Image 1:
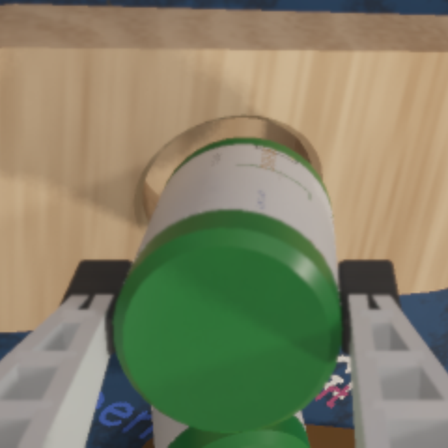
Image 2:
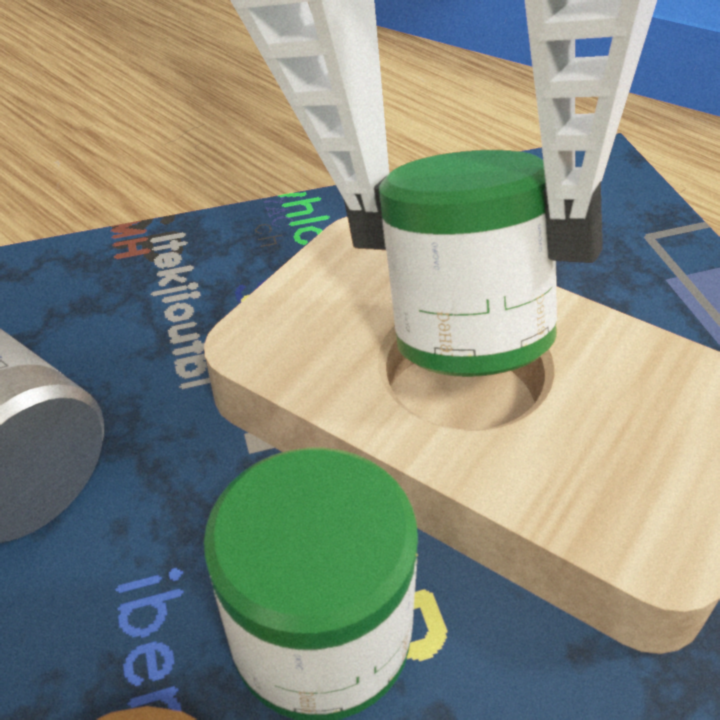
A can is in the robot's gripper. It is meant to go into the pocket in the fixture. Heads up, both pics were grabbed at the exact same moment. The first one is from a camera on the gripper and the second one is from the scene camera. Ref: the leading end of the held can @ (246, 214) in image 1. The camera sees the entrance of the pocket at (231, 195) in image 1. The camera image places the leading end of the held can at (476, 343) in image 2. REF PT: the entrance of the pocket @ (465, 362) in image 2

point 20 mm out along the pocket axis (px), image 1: (248, 261)
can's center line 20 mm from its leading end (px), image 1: (238, 266)
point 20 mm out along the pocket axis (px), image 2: (472, 301)
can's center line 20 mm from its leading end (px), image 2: (470, 263)
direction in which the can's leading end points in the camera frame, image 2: [0.12, 0.89, 0.44]
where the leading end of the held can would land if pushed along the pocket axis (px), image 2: (473, 364)
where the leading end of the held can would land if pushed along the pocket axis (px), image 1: (240, 192)
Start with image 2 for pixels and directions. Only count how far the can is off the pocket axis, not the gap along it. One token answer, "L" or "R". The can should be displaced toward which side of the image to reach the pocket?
L
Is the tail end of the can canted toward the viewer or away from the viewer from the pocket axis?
away
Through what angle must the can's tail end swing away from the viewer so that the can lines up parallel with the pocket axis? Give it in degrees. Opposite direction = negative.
-19
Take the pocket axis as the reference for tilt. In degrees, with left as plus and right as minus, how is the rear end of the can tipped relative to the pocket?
+10°
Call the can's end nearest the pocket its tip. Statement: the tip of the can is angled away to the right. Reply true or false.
true
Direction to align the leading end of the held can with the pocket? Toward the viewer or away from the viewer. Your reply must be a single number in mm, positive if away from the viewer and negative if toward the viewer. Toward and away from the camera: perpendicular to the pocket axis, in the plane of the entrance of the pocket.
+0.4
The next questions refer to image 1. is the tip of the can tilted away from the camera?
yes
